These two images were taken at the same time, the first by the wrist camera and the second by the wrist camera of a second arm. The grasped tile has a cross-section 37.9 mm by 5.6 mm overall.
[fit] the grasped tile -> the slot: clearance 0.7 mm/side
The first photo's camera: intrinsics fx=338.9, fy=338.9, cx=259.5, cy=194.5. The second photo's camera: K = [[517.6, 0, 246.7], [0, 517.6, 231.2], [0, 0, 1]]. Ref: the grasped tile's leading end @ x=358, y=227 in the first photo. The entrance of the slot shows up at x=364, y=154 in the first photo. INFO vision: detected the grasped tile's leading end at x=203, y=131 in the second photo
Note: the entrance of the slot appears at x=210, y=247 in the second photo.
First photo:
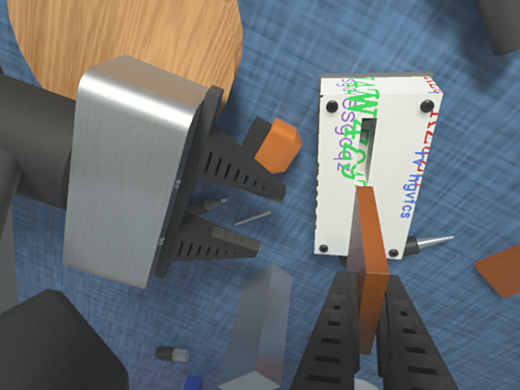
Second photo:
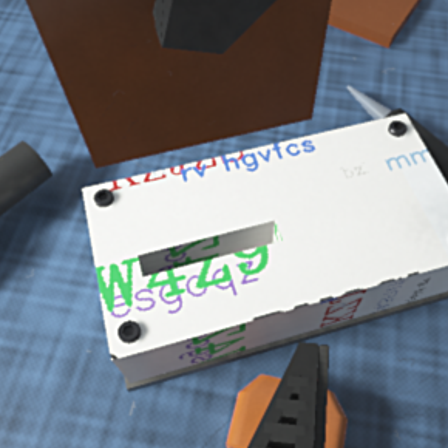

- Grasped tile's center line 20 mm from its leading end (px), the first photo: x=363, y=267
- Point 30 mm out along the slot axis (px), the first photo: x=370, y=188
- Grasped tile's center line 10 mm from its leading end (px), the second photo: x=198, y=89
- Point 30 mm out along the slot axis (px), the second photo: x=203, y=185
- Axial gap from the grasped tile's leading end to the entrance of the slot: 55.8 mm
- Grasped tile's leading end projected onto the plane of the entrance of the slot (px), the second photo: x=217, y=269
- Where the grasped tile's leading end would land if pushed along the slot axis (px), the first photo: x=350, y=154

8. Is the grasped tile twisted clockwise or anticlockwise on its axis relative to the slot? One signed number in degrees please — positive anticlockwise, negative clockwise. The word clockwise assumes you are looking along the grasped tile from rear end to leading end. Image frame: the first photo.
0

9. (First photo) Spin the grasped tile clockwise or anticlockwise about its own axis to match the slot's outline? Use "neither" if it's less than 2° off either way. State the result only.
neither

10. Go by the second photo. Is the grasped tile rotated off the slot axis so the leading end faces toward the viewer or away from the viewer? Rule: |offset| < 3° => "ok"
ok
